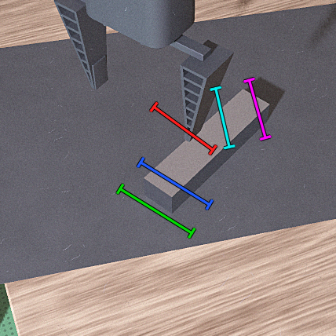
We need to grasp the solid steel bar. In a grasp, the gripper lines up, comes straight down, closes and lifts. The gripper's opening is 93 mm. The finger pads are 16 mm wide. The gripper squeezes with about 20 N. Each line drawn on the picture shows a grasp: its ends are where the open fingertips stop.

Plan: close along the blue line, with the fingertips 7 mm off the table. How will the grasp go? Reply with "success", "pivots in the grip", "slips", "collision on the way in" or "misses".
pivots in the grip
